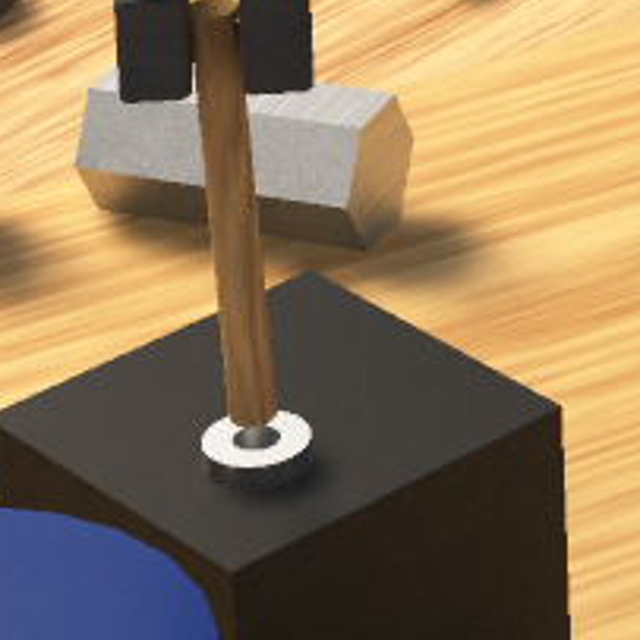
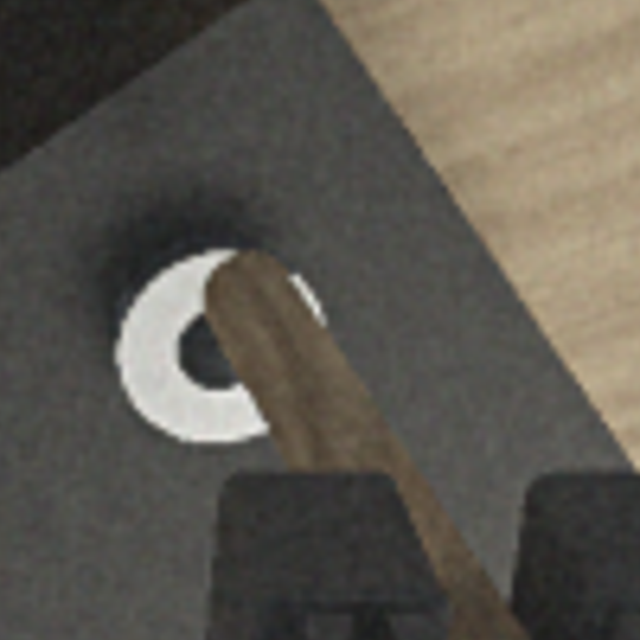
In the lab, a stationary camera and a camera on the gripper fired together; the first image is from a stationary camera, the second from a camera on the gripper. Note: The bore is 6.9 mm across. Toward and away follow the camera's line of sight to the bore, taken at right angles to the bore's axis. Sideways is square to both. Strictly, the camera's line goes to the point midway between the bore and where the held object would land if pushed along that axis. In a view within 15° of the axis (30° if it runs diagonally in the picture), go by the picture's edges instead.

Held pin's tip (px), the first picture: (253,414)
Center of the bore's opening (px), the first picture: (256,438)
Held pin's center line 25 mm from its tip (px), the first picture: (237,260)
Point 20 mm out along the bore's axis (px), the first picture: (248,313)
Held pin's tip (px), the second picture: (247,295)
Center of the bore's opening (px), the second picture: (221,348)
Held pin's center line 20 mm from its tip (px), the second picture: (305,393)
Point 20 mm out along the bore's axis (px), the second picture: (265,457)
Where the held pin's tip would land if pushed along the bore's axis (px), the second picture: (229,255)
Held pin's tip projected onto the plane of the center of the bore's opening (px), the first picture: (256,465)

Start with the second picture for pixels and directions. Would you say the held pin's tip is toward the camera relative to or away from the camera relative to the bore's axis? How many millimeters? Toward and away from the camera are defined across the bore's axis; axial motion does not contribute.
6.7 mm toward

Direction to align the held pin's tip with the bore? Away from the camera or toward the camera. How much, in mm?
6.7 mm away

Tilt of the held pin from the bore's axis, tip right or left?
Left

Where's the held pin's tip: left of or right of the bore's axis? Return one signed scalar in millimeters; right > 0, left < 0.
3.2

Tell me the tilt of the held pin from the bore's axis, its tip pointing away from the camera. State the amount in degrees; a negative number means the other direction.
1.4
